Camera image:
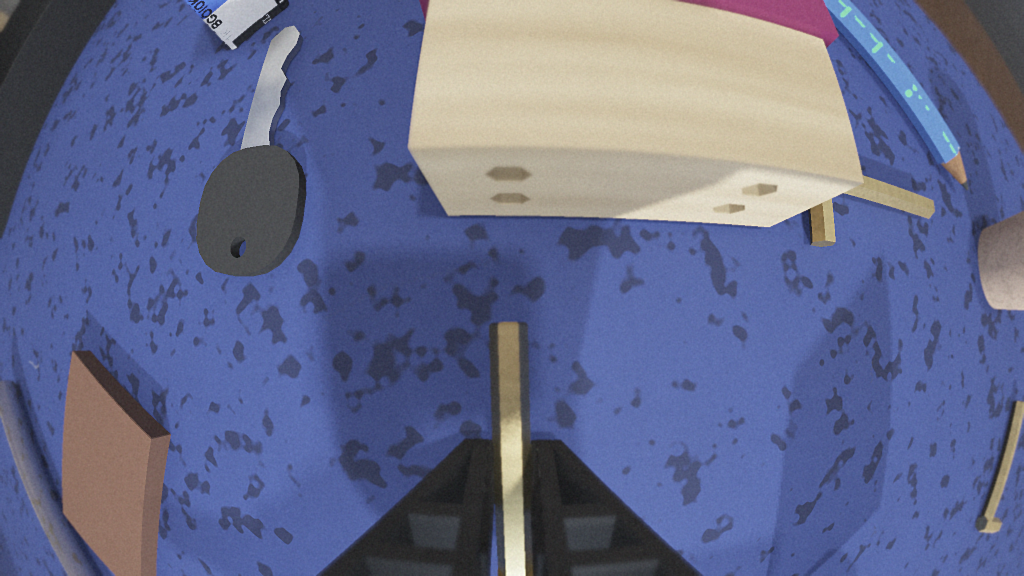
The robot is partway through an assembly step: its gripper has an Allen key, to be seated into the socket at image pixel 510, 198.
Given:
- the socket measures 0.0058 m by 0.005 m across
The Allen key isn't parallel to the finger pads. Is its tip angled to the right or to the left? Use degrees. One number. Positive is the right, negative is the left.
-2

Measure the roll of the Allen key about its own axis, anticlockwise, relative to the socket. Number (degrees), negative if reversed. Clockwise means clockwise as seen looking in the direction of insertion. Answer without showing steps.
-1

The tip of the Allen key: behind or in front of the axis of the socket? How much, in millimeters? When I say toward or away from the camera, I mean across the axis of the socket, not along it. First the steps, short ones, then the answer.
Tip at (508, 322), socket at (510, 198)
Gap along the axis ≈ 17.0 mm
Pushed straight in, it lands at (510, 207)
Its miss has a component of 8.4 px away from the viewer
Scale that way ≈ 2.11 px/mm
Offset = 8.4 / 2.11 = 4.0 mm
Answer: behind, 4.0 mm

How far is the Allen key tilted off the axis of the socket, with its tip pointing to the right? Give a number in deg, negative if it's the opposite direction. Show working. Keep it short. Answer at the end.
Tip at (508, 322)
30 mm back along its center line: (513, 519)
If it were straight, that would be at (506, 519)
The difference has a component of 7.2 px to the right
At about 6.66 px/mm, that's 7.2 / 6.66 = 1.1 mm
Its rear end leans asin(1.1 / 30) = 2° that way, so its tip points to the left
Answer: -2
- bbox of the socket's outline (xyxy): [490, 192, 529, 204]
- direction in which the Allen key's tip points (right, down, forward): [-0.02, -0.99, 0.11]
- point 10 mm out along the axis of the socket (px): (509, 269)
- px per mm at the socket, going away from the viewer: 2.3
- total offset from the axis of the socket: 4.0 mm
